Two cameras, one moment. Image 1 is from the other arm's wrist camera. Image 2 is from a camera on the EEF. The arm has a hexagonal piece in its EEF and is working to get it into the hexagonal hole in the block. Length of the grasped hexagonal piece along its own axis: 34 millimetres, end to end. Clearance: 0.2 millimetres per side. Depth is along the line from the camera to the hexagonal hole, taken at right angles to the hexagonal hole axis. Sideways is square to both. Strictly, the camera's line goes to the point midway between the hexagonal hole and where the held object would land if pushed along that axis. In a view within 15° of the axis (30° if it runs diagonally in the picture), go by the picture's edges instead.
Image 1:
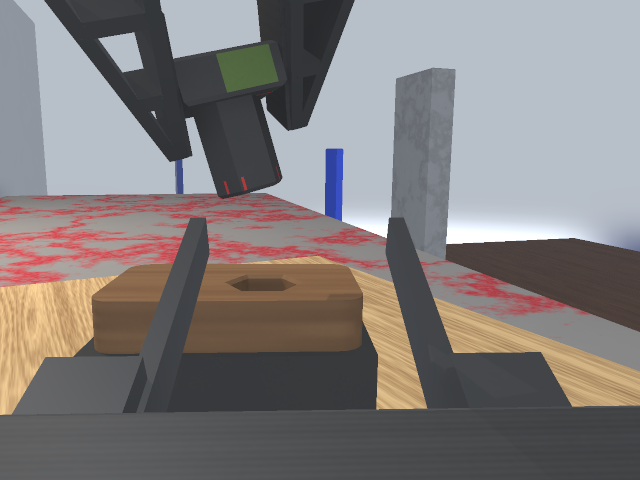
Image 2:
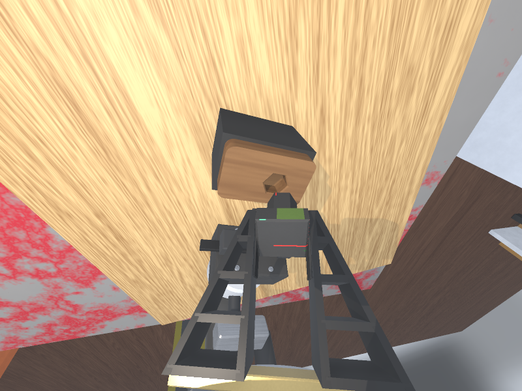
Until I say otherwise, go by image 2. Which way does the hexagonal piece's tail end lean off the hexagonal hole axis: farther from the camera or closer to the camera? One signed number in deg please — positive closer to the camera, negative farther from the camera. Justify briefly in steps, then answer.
Tip at (282,202)
30 mm back along its center line: (282,234)
If it were straight, that would be at (296,237)
The difference has a component of 6.1 px closer to the camera
At about 1.24 px/mm, that's 6.1 / 1.24 = 4.9 mm
Its tail end leans asin(4.9 / 30) = 9° that way, so its tip points farther from the camera
So: 9
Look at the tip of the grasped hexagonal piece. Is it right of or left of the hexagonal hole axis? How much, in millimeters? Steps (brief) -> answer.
Tip at (282,202), hexagonal hole at (276,184)
Gap along the axis ≈ 24.7 mm
Pushed straight in, it lands at (273,181)
Its miss has a component of 1.4 px left
Scale that way ≈ 1.36 px/mm
Offset = 1.4 / 1.36 = 1.0 mm
So: 1.0 mm left
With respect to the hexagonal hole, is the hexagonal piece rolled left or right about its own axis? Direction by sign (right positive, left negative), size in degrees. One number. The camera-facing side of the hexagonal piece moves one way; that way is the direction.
-20
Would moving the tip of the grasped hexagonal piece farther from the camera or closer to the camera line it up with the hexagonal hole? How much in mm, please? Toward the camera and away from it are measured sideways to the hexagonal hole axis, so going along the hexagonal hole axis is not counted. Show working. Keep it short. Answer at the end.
Image 2: tip at (282,202), hexagonal hole at (276,184)
Image 1: tip at (252,190), hexagonal hole at (263,282)
Let g be the gap along the axis, d the offset away from image 2's camera, and s the offset to the right in image 2
s ≈ -1.0 mm
In image 2 it looks 11.9 mm out along the axis: 0.6 g + 0.8 d = 11.9
In image 1 it looks 24.5 mm out along the axis: 0.97 g - 0.2 d + 0.14 s = 24.5
Solving: g = 24.7 mm, d = -3.6 mm
So: 3.6 mm farther
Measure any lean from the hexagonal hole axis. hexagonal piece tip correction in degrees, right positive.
-13
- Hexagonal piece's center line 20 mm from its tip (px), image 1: (230,116)
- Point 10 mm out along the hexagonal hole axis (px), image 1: (263,245)
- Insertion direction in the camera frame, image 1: [-0.01, 0.99, 0.17]
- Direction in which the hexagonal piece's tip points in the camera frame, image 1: [0.26, 0.95, 0.18]
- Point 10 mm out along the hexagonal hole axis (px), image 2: (279,192)
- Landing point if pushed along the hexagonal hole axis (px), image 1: (252,280)
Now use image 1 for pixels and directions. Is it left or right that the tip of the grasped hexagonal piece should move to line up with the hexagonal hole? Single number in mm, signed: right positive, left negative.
3.0
